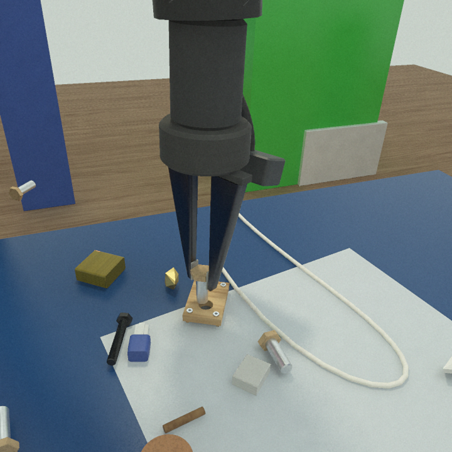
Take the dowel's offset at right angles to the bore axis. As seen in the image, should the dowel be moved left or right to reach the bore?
Right
